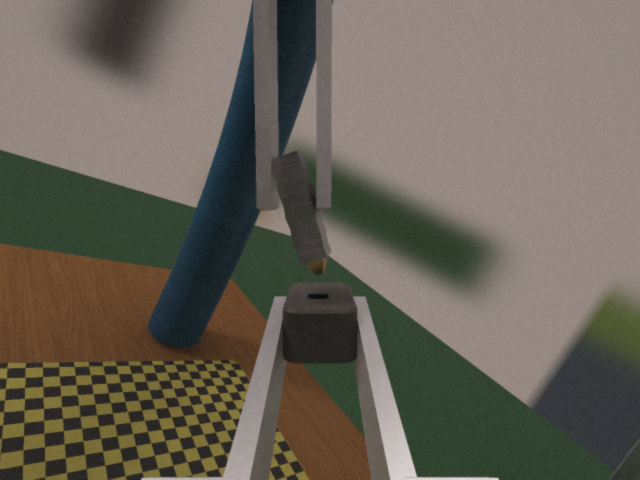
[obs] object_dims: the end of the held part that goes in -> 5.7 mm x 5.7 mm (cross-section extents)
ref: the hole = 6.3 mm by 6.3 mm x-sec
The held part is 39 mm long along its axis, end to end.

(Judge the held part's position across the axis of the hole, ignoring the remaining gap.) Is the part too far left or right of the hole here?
right

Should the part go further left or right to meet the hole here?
left

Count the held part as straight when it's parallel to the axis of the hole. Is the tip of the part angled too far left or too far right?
Too far right

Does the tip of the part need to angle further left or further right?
Further left

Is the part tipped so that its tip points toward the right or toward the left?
Its tip points toward the right.
